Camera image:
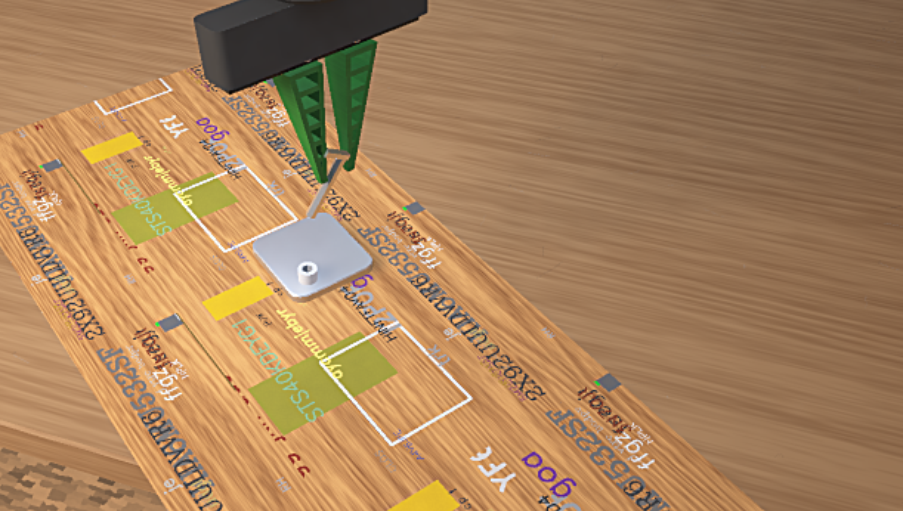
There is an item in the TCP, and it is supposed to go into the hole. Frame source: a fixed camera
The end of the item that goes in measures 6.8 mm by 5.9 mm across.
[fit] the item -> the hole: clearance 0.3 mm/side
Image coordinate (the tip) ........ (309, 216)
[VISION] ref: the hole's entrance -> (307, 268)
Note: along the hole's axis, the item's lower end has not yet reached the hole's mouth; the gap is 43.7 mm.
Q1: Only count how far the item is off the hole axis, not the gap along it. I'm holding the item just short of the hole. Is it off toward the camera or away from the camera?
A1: It's off away from the camera.
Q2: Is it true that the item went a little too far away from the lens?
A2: Yes
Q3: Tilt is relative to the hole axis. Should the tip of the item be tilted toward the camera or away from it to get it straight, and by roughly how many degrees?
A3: Away from the camera, 15°
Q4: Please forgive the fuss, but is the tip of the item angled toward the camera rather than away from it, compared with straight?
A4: Yes
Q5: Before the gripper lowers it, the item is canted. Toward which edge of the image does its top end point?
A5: Right
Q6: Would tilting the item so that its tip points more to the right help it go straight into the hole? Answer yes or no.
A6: yes
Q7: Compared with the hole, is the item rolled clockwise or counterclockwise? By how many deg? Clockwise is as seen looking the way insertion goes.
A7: Hard to tell from this view: probably between 12 degrees clockwise and 36 degrees counterclockwise. A closer look or another angle would help.
